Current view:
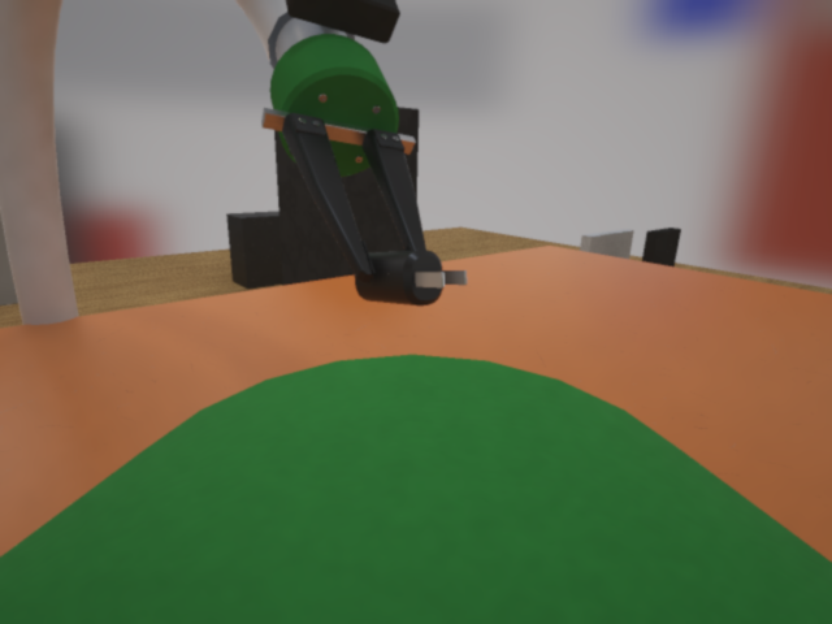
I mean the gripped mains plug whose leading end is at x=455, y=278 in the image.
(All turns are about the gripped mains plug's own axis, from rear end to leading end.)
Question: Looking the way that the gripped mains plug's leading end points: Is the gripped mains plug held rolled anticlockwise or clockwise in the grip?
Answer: clockwise

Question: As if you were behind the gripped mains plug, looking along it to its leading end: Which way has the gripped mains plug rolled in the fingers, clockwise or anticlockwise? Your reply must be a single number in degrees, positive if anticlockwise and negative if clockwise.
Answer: -6.6
